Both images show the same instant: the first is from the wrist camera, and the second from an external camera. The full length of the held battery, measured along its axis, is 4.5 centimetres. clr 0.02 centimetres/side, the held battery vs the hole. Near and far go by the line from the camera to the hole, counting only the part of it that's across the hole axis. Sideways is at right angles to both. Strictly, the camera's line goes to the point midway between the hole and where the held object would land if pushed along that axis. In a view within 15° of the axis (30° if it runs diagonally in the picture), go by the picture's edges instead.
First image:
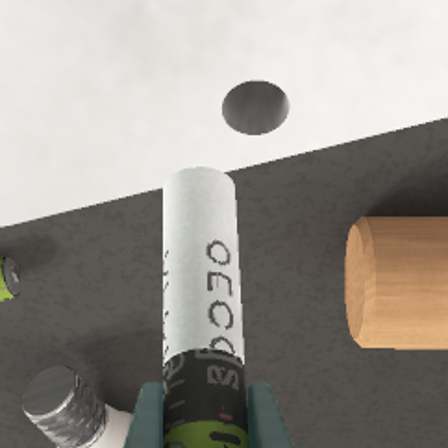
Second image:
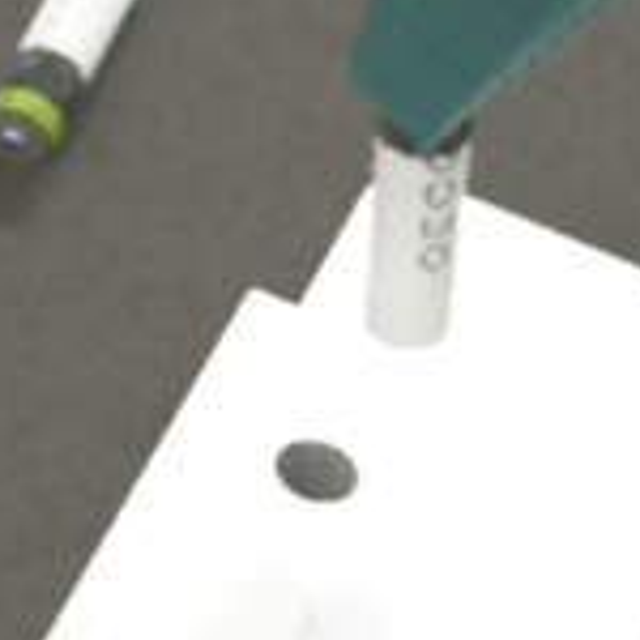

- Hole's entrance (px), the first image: [255, 108]
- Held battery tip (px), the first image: [198, 187]
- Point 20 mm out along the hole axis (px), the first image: [263, 189]
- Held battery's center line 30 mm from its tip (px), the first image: [203, 371]
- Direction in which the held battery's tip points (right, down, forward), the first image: [-0.02, -0.78, 0.62]
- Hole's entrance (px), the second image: [316, 471]
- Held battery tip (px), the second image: [406, 326]
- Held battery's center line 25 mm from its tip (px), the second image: [420, 164]
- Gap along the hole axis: 20.2 mm
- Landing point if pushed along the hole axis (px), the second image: [369, 435]
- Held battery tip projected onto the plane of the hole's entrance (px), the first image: [196, 105]
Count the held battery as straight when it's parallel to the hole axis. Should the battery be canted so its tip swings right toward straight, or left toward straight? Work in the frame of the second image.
Left
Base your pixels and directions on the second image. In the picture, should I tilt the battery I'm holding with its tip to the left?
Yes
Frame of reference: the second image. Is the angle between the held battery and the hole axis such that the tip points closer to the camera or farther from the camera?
Closer
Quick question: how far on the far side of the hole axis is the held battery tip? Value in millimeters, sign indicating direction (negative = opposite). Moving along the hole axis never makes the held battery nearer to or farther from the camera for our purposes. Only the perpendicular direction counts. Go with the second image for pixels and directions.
8.3
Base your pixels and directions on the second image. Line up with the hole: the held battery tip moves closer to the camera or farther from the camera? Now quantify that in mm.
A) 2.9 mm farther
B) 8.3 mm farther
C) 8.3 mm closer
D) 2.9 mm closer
C
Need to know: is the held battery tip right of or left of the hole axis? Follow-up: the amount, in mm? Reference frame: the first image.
Left, 9.4 mm
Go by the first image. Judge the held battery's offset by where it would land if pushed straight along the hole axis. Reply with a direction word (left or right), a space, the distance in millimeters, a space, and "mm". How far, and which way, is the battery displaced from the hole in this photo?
left 9.4 mm
